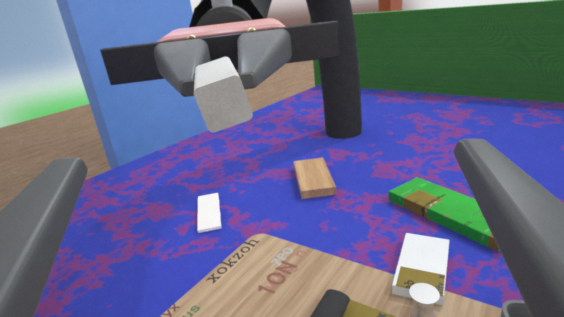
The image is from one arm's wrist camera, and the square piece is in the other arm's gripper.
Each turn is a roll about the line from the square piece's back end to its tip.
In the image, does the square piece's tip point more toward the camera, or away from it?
Toward
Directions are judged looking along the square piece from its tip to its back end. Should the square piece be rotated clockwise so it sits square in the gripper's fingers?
Yes
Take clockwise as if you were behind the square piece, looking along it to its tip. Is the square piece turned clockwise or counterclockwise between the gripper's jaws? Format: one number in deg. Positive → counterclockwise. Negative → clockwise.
-11
